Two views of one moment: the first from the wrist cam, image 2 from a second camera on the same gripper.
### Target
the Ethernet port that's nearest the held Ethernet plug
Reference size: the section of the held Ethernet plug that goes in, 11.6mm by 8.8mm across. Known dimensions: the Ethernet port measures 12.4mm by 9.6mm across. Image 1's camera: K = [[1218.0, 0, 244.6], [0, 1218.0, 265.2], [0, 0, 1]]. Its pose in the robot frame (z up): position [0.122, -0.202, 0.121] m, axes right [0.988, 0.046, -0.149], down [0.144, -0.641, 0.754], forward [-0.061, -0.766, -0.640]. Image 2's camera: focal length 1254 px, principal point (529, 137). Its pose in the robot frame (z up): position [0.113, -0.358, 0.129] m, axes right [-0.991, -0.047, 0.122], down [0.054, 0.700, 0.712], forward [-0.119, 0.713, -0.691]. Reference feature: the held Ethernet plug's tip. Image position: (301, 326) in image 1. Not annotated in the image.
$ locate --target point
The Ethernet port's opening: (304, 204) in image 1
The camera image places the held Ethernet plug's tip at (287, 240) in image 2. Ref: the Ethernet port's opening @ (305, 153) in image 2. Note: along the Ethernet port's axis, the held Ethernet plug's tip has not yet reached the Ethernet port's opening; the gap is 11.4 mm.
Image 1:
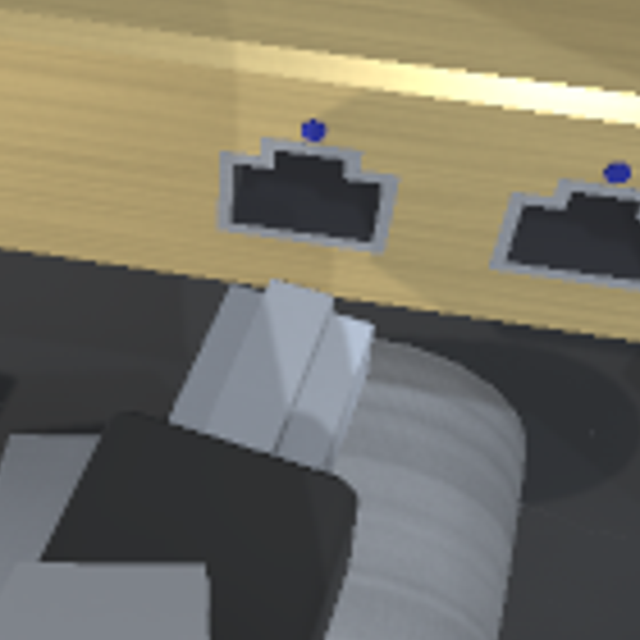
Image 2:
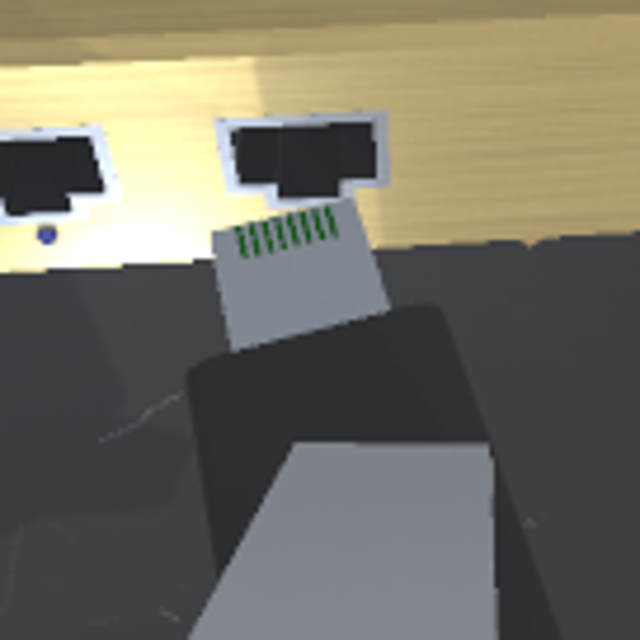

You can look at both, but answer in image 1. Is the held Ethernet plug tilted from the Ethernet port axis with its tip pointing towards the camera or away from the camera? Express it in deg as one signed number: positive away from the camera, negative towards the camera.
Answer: -4
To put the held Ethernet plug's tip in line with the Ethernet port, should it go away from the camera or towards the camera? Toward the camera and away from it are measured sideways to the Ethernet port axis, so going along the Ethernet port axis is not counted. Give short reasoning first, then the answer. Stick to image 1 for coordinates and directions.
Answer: Image 1: tip at (301, 326), Ethernet port at (304, 204)
Image 2: tip at (287, 240), Ethernet port at (305, 153)
Let g be the gap along the axis, d the offset away from image 1's camera, and s the offset to the right in image 1
s ≈ 1.3 mm
In image 1 it looks 9.6 mm out along the axis: 0.73 g + 0.68 d - 0.01 s = 9.6
In image 2 it looks 7.0 mm out along the axis: 0.72 g - 0.69 d + 0.04 s = 7.0
Solving: g = 11.4 mm, d = 1.9 mm
Answer: Towards
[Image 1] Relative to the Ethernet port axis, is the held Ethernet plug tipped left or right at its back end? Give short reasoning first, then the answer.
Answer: Tip at (301, 326)
10 mm back along its center line: (258, 429)
If it were straight, that would be at (285, 432)
The difference has a component of 26.4 px left
At about 13.43 px/mm, that's 26.4 / 13.43 = 2.0 mm
Its back end leans asin(2.0 / 10) = 12° that way, so its tip points right
Answer: Left
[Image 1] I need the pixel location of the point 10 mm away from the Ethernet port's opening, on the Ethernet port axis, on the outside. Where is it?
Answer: (289, 295)
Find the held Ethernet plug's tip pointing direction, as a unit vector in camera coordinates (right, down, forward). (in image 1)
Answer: [0.34, -0.75, 0.57]
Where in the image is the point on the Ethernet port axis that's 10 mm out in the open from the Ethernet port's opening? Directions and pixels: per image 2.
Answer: (304, 241)
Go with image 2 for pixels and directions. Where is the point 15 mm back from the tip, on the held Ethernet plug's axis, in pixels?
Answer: (325, 385)
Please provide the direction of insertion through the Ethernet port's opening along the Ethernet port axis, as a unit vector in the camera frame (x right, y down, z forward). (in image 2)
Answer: [-0.12, -0.71, 0.69]
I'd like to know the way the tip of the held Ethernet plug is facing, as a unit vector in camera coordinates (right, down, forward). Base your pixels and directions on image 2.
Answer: [-0.32, -0.65, 0.69]
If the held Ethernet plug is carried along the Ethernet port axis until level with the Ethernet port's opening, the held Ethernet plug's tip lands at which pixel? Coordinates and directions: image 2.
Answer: (288, 139)
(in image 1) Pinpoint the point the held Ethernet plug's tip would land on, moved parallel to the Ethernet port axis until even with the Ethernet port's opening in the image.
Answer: (317, 221)
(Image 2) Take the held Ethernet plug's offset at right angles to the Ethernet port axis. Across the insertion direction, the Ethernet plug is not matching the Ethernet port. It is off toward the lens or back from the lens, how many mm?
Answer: Toward the lens, 1.8 mm.
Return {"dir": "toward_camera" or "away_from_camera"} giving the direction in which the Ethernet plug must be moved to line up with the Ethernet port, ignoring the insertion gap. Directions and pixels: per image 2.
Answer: {"dir": "away_from_camera"}
